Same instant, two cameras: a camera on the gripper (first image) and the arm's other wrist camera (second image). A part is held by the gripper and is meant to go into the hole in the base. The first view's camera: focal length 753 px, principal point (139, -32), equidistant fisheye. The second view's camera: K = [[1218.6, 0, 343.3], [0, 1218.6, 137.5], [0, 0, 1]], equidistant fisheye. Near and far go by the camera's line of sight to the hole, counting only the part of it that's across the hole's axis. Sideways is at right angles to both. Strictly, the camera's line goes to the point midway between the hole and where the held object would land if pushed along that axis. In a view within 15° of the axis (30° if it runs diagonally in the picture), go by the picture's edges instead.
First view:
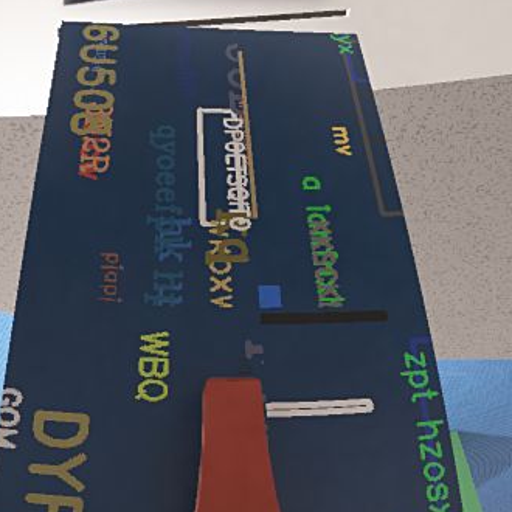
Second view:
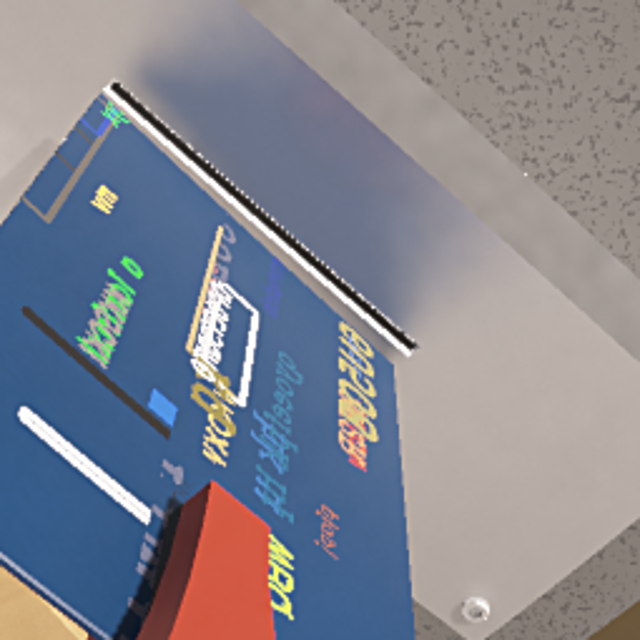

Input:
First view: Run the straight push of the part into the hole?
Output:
No. Swing the part's tail end 6° to the right and 3° toward the viewer, pivoting on its tip. Turn it 4° anticlockwise, as seen from its tail end. Move the part 0.7 mm to the left and 1.4 mm away from the viewer. Then push it straight in.
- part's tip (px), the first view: (211, 29)
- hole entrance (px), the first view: (206, 23)
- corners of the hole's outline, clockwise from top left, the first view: (63, 29), (343, 11), (342, 17), (64, 35)
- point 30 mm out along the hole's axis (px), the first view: (232, 136)
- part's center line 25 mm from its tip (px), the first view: (217, 133)
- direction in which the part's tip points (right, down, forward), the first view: [0.03, -0.59, 0.81]
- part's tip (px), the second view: (248, 235)
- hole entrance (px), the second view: (263, 220)
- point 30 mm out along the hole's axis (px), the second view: (214, 311)
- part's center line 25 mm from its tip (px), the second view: (232, 315)
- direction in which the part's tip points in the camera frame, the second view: [0.00, -0.29, 0.96]
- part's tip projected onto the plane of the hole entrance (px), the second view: (254, 225)
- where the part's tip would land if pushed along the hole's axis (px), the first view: (208, 17)
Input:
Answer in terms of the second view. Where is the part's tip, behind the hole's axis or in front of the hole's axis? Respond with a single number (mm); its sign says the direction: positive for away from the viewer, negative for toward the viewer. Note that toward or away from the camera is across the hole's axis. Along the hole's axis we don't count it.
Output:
1.3
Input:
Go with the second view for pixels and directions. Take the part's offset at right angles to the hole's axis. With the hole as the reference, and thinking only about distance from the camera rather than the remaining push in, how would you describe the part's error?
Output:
Further from the camera than the target
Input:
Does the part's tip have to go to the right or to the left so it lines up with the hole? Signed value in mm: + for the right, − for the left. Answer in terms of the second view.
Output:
0.7
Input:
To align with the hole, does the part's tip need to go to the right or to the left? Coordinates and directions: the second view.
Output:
right
